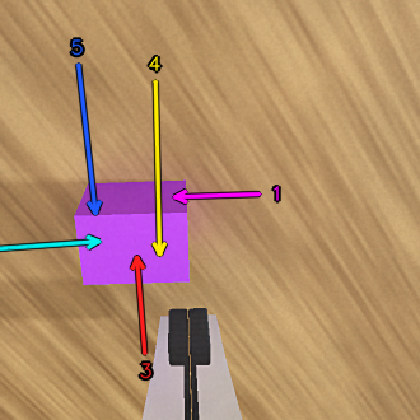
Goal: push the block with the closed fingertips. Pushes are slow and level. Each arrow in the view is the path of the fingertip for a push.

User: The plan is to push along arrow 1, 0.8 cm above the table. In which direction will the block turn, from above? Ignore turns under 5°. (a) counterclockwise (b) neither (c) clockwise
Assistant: a
